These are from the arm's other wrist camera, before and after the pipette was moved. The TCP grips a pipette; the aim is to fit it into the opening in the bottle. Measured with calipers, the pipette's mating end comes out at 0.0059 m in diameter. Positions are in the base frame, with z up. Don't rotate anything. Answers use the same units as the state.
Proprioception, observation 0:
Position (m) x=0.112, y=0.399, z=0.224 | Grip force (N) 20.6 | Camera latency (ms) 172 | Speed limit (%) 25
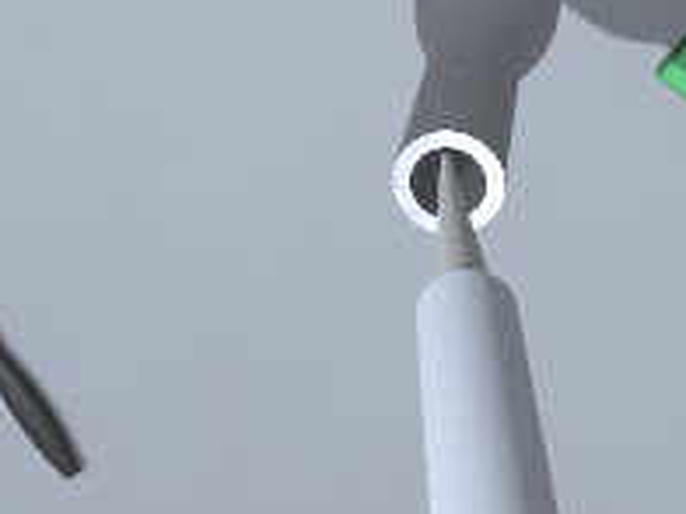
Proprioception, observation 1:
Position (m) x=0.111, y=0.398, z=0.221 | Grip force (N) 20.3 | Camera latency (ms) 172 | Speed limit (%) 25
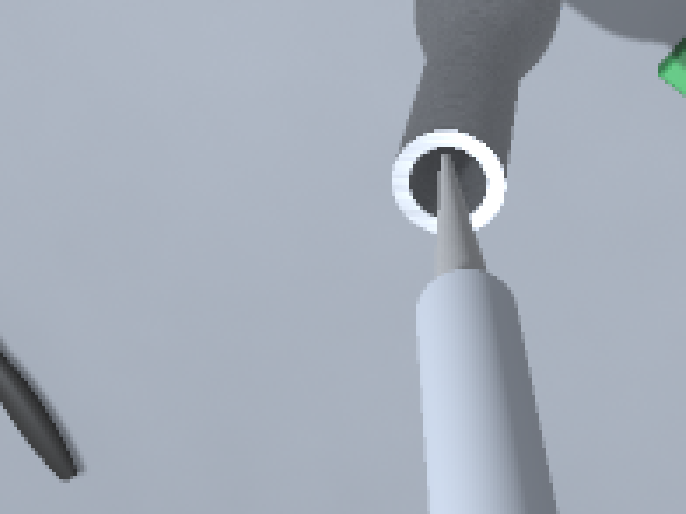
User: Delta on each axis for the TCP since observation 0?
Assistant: x=-0.001, y=-0.001, z=-0.003
